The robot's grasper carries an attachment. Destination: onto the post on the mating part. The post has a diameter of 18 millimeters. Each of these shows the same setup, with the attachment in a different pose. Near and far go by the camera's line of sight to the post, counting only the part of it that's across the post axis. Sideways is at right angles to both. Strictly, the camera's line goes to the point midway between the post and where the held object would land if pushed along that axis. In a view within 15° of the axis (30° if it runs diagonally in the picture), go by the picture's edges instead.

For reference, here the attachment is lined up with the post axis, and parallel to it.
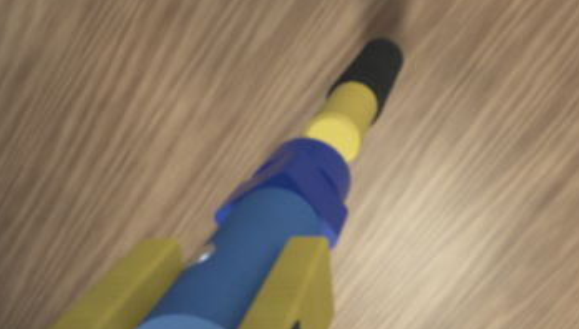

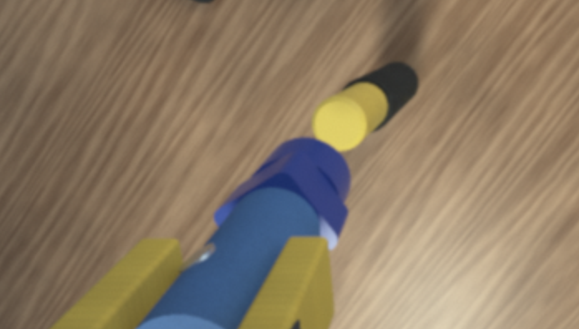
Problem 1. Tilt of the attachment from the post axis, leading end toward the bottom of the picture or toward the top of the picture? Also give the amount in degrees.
Up, 8°
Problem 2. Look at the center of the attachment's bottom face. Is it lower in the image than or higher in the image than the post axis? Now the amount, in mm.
Lower, 9.0 mm
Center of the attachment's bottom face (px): [307, 177]
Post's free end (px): [337, 124]
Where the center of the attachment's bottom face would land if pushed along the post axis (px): [337, 151]

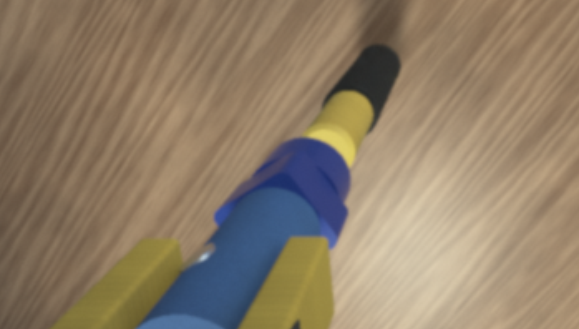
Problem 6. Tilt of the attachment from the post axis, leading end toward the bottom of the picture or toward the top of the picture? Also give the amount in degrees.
0°
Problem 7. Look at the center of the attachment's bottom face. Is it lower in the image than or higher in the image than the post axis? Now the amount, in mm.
Higher, 2.5 mm
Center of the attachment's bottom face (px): [307, 177]
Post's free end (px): [325, 152]
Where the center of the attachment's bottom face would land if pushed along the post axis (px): [328, 144]

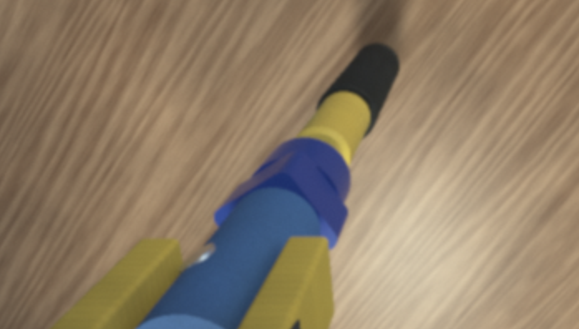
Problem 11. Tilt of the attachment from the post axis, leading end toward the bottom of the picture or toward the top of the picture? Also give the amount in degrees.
0°
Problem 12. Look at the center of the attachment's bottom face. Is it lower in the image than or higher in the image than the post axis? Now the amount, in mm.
Lower, 0.2 mm
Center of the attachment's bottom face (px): [307, 177]
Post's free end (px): [319, 157]
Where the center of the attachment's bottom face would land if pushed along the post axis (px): [320, 158]

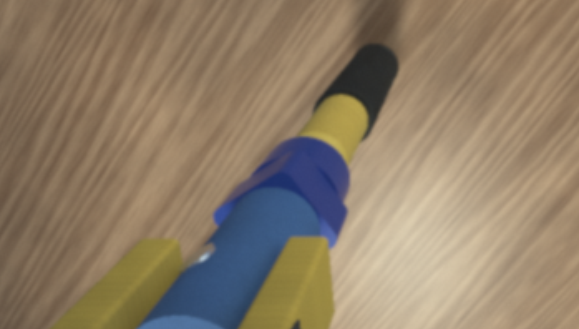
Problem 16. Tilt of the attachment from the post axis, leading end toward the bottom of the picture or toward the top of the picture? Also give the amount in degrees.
0°
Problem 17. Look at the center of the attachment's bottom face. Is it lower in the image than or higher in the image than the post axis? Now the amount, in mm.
Lower, 0.2 mm
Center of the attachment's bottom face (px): [307, 177]
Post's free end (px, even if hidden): [314, 163]
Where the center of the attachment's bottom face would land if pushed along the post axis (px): [314, 164]

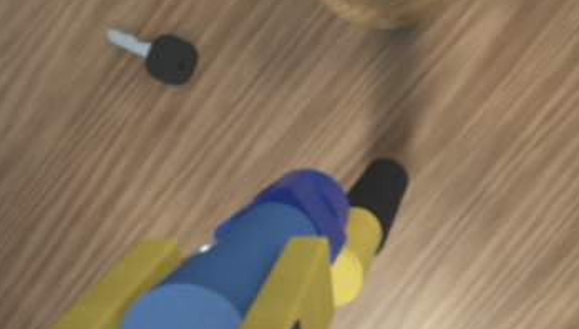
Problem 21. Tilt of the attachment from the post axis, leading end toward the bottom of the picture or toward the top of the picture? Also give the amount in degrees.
Up, 1°
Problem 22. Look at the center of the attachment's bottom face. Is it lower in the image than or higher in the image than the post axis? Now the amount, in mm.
Higher, 19.1 mm
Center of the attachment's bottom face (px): [306, 210]
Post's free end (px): [329, 277]
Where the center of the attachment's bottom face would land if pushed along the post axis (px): [307, 210]

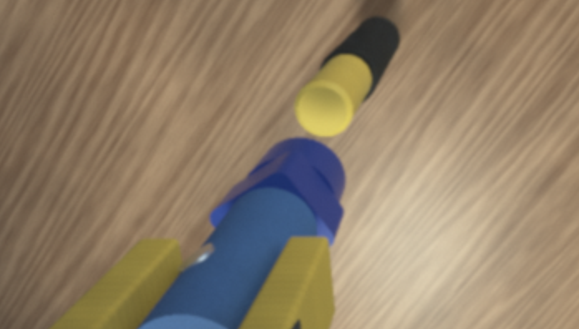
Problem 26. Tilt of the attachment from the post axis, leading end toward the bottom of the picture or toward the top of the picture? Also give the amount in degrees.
0°
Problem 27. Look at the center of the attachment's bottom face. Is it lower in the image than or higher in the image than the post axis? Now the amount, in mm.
Lower, 11.5 mm
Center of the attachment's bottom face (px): [302, 177]
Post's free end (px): [322, 110]
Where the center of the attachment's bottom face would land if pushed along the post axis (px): [322, 145]

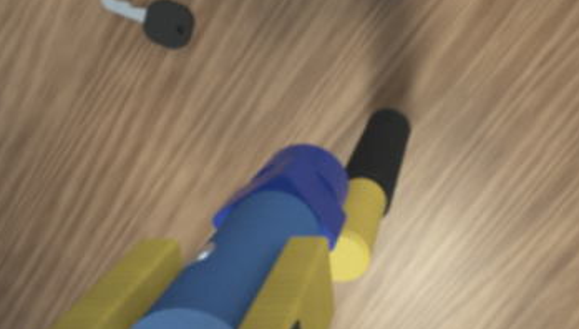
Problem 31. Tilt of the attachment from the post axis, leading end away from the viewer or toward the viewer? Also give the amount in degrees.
Away, 2°
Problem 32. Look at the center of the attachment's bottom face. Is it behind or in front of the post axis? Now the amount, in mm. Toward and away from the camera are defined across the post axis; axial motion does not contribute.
In front, 24.2 mm
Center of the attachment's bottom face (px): [305, 184]
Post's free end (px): [339, 258]
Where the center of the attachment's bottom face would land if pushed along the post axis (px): [315, 168]
